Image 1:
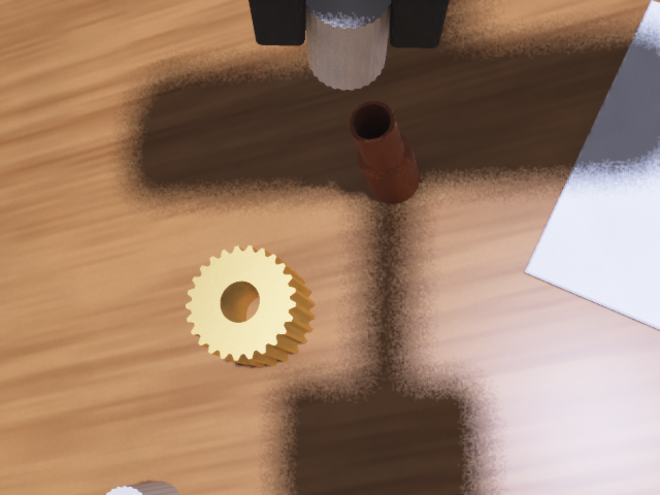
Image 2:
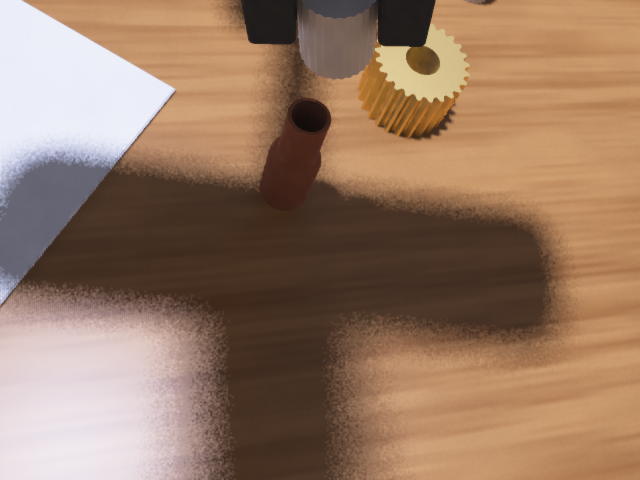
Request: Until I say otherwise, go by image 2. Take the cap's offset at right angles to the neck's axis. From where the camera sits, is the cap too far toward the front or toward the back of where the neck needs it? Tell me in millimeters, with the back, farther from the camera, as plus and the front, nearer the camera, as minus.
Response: -1 mm

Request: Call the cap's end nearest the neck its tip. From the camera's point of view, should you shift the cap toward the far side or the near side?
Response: The far side

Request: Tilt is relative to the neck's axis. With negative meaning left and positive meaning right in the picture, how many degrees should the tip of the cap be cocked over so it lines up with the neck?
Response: -11°

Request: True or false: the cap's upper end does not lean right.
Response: true

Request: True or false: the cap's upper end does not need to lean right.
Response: false

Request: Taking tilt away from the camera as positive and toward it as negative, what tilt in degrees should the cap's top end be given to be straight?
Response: +7°

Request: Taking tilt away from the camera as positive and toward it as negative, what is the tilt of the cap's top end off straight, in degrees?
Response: -7°
